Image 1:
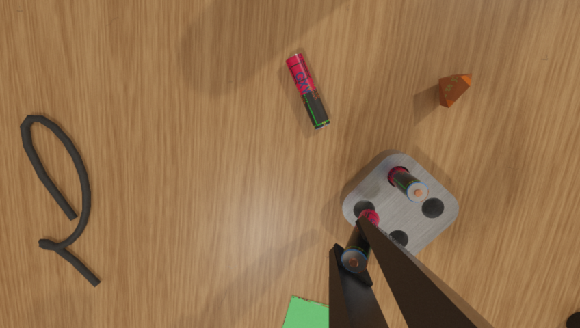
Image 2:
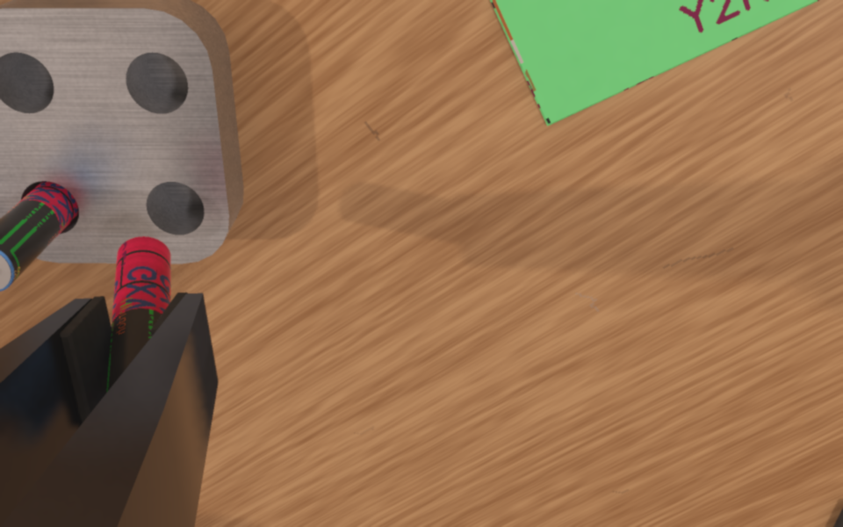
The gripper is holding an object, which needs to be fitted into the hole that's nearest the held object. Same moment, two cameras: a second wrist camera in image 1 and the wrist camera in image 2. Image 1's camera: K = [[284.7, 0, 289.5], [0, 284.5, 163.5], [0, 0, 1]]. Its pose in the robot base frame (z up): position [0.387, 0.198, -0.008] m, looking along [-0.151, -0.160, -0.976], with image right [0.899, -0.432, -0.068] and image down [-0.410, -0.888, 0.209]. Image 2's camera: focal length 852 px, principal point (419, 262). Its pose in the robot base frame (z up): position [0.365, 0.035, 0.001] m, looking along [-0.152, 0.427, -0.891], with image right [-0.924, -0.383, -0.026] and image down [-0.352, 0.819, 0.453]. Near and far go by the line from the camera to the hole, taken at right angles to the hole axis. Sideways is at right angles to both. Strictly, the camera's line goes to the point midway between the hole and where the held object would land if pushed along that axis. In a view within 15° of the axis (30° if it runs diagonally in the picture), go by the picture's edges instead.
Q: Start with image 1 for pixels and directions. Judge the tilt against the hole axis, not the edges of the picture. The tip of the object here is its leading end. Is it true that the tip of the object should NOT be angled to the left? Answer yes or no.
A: no
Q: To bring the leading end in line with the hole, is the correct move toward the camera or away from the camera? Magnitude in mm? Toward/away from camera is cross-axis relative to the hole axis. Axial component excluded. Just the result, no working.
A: away, 2.7 mm
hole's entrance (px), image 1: (364, 210)
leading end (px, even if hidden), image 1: (369, 218)
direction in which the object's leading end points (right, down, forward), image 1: [0.39, -0.22, 0.89]
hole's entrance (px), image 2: (175, 208)
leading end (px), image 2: (144, 255)
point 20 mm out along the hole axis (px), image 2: (147, 248)
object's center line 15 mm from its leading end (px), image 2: (142, 304)
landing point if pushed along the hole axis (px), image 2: (170, 218)
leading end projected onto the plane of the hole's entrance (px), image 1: (363, 205)
